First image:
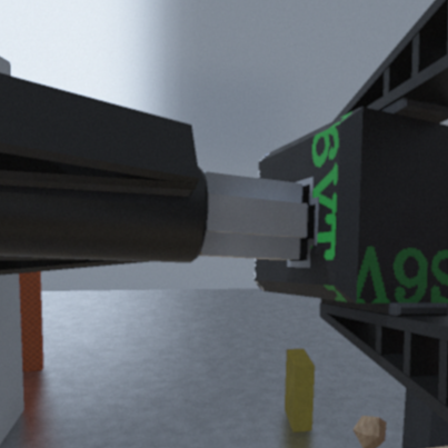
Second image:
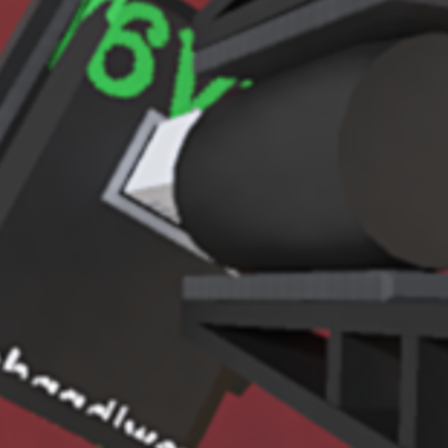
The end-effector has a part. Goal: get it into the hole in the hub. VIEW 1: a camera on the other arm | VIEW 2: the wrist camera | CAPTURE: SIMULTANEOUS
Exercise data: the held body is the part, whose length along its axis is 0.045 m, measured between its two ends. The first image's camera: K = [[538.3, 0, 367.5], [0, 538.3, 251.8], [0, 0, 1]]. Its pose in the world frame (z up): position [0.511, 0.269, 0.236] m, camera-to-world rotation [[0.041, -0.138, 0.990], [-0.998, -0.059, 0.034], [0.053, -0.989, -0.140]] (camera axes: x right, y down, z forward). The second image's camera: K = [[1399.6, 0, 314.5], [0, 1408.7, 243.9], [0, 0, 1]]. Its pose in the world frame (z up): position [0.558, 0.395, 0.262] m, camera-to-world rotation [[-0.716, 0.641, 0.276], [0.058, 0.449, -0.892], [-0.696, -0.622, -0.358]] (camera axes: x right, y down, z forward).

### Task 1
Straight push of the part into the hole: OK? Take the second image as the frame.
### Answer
Yes. It's lined up and straight, so slide it straight in.
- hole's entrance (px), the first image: (299, 223)
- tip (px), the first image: (293, 223)
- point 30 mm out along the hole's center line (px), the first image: (87, 206)
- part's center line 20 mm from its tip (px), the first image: (159, 211)
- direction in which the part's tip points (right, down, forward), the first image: [0.86, 0.05, 0.52]
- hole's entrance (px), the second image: (194, 193)
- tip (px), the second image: (198, 191)
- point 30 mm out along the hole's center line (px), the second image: (328, 171)
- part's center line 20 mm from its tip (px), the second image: (281, 178)
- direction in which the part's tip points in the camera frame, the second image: [-0.38, 0.02, 0.92]
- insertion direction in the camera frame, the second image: [-0.38, 0.02, 0.92]
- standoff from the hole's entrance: 0.12 cm
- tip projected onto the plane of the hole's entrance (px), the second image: (194, 192)
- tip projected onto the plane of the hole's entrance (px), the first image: (300, 223)
